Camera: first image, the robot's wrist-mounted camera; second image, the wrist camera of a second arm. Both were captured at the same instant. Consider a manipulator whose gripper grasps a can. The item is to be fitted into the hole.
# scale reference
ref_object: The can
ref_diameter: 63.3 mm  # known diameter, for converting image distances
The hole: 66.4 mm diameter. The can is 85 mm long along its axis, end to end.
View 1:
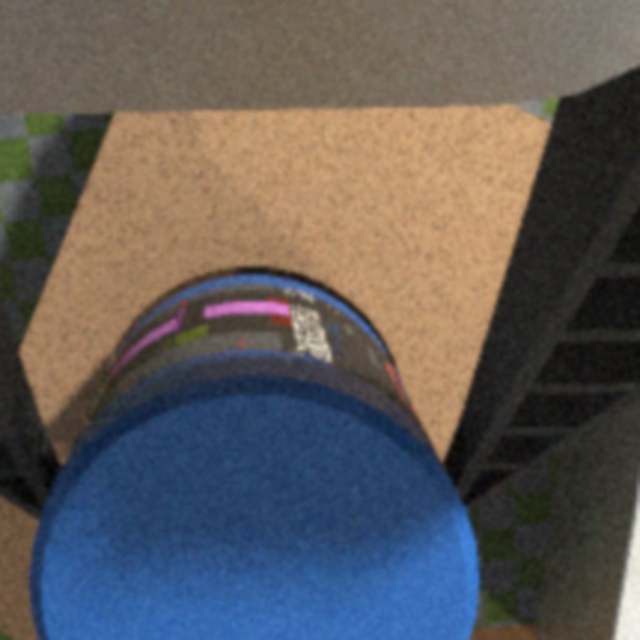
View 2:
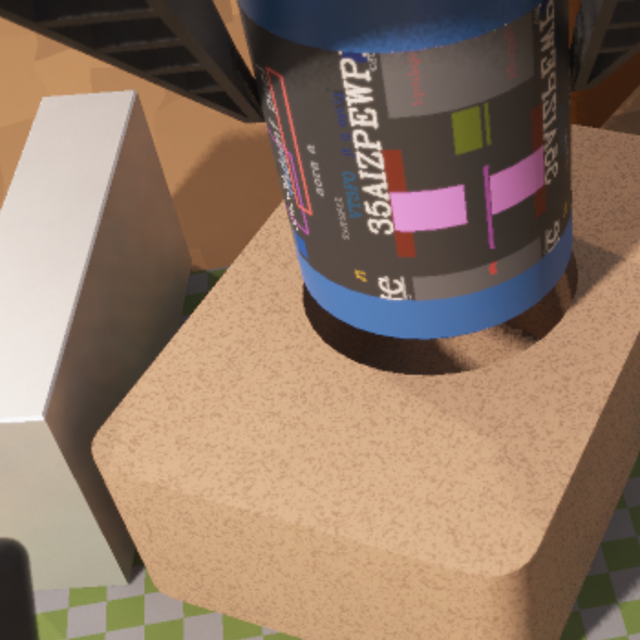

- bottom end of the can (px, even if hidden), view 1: (251, 428)
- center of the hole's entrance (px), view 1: (251, 422)
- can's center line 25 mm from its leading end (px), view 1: (252, 466)
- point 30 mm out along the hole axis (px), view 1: (252, 467)
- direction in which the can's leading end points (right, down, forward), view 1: [0.00, -0.37, 0.93]
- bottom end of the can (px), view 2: (436, 252)
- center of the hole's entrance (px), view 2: (439, 278)
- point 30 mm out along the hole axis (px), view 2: (426, 171)
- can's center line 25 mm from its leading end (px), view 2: (425, 160)
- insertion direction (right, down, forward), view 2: [0.06, 0.62, 0.78]
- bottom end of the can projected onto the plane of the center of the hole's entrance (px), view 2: (440, 282)
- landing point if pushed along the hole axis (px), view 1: (251, 416)
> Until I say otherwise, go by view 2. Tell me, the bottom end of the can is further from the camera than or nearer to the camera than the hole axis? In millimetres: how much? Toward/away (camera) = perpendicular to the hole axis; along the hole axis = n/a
1.4 mm nearer
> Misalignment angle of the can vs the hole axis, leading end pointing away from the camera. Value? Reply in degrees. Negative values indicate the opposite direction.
0
